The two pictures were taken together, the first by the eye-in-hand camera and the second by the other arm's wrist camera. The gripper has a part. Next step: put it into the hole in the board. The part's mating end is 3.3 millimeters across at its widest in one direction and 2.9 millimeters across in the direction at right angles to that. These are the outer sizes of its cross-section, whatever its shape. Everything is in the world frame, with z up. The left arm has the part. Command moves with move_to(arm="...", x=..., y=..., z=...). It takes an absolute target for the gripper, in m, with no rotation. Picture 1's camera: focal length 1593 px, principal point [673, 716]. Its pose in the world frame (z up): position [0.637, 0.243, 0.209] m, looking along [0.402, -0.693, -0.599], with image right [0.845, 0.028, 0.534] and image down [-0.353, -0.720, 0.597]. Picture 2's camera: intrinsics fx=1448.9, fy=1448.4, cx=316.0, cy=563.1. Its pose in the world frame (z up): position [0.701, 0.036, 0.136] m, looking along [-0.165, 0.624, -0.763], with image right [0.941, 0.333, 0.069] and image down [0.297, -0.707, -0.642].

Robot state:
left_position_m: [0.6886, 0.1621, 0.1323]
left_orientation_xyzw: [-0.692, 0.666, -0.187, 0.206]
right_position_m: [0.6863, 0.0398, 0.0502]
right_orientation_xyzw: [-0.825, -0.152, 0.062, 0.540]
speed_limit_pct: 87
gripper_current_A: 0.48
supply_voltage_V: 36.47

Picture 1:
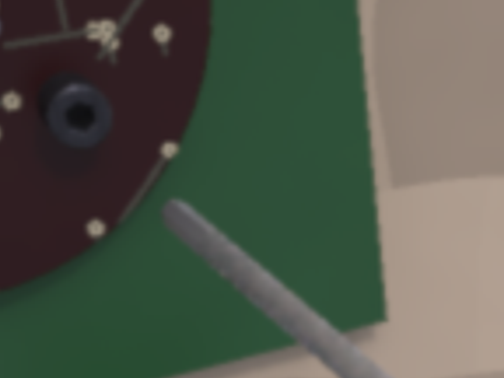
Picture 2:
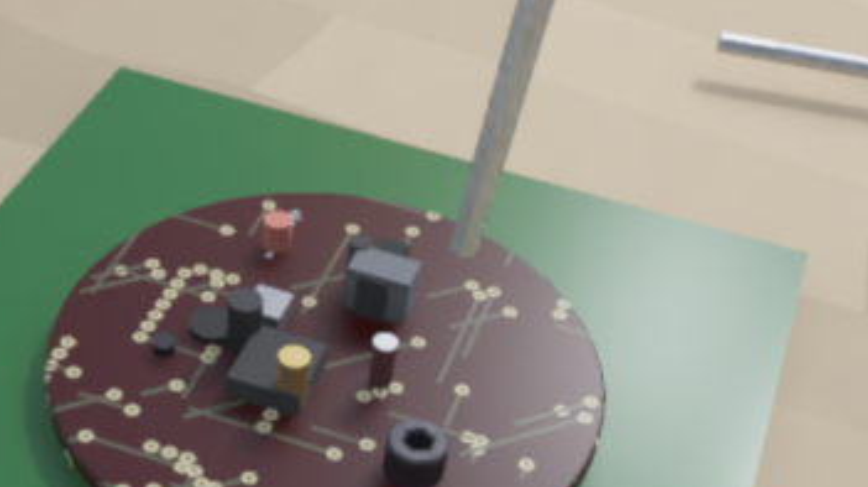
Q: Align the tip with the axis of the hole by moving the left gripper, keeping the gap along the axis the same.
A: move_to(arm="left", x=0.6874, y=0.1620, z=0.1323)
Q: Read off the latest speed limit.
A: 87%
